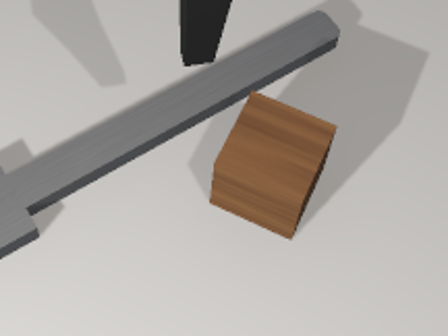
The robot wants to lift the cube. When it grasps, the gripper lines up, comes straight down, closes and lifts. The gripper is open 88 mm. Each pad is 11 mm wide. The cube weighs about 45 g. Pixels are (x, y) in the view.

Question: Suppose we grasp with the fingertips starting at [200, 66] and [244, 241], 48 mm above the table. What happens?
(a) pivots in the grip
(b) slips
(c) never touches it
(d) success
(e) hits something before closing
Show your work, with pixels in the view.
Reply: Way in: clear.
Between the pads: nothing. They close 6 mm short of it.
Answer: c
